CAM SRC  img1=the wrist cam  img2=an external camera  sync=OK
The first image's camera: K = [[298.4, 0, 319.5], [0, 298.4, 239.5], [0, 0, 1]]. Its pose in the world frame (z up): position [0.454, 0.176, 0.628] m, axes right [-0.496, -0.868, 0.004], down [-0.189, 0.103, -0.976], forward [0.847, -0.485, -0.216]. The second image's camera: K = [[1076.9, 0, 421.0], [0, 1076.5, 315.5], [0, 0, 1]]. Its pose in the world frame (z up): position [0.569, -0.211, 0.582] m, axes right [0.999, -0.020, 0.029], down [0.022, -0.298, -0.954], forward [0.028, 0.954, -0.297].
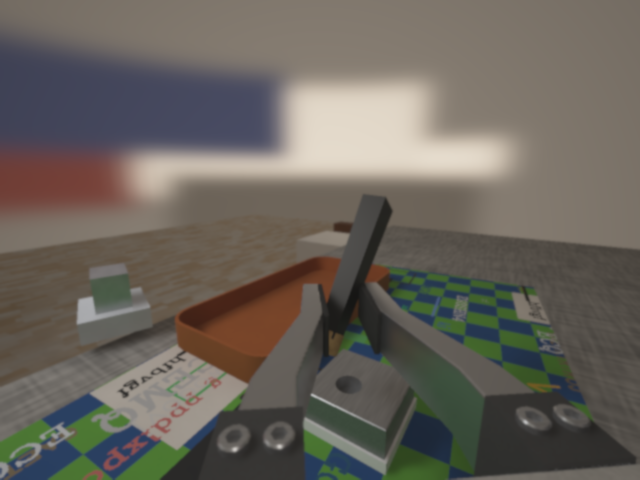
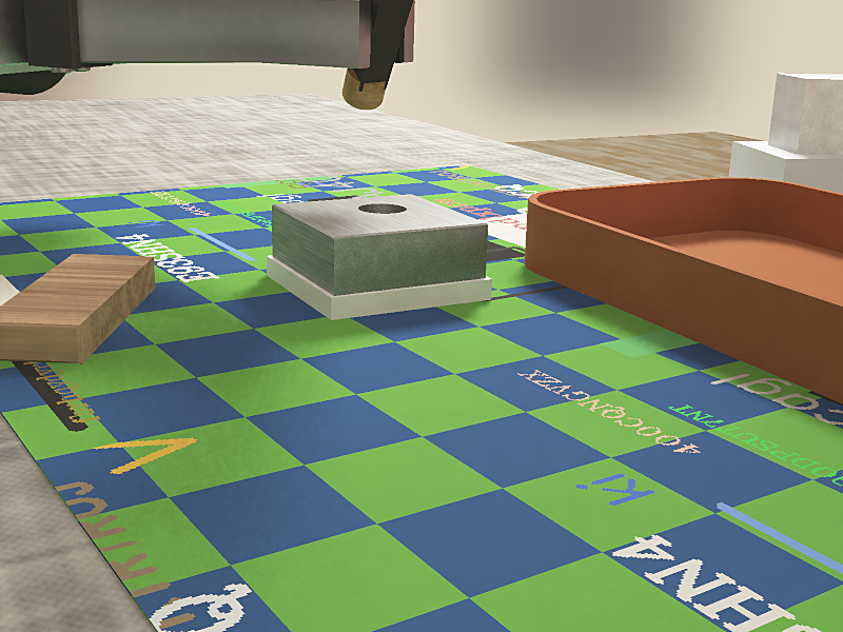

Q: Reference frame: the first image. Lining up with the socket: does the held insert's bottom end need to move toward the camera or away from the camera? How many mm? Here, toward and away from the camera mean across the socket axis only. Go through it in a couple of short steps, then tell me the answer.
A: The first image: bottom at (324, 351), socket at (348, 384)
The second image: bottom at (362, 97), socket at (382, 208)
Let g be the gap along the axis, d the offset away from the first image's camera, and s the offset to the right in the first image
s ≈ -12.3 mm
In the first image it looks 12.7 mm out along the axis: 0.79 g + 0.62 d + 0.03 s = 12.7
In the second image it looks 32.7 mm out along the axis: 0.98 g - 0.11 d - 0.17 s = 32.7
Solving: g = 29.4 mm, d = -16.4 mm
=> away, 16.4 mm
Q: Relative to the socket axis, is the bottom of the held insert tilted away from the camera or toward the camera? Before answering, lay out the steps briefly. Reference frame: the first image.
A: If it were straight, the held insert would be seen about 57° from end-on
It's seen about 85° from end-on
Its rear end leans 85 - 57 = 28° away from the camera, so its bottom points toward the camera
=> toward
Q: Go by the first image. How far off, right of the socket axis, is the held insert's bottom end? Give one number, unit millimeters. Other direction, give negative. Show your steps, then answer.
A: Bottom at (324, 351), socket at (348, 384)
Gap along the axis ≈ 29.4 mm
Pushed straight in, it lands at (323, 406)
Its miss has a component of 24.6 px left
Scale that way ≈ 1.99 px/mm
Offset = 24.6 / 1.99 = 12.4 mm
=> -12.4
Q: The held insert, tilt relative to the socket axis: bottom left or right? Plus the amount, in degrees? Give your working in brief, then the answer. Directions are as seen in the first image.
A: Bottom at (324, 351)
50 mm back along its center line: (360, 251)
If it were straight, that would be at (325, 245)
The difference has a component of 36.0 px right
At about 2.19 px/mm, that's 36.0 / 2.19 = 16.4 mm
Its rear end leans asin(16.4 / 50) = 19° that way, so its bottom points left
=> left, 19 degrees
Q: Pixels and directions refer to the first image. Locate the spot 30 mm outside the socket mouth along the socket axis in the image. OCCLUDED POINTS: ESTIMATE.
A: (350, 332)
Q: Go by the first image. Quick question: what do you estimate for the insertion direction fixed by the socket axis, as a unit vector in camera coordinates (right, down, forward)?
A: [0.00, 0.98, 0.22]
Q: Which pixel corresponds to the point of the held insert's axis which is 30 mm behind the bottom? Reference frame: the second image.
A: (382, 11)
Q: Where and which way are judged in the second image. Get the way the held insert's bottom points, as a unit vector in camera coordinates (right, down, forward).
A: [-0.22, 0.63, 0.74]
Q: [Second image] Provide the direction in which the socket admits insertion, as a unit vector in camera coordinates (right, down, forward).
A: [-0.03, 0.95, 0.30]
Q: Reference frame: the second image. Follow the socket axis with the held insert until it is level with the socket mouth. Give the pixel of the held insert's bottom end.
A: (361, 195)
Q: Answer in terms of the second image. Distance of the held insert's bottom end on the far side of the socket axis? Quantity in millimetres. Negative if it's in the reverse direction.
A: 19.5
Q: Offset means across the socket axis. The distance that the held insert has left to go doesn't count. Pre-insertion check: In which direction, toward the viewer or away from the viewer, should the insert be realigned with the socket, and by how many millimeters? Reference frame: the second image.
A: Toward the viewer, 19.5 mm
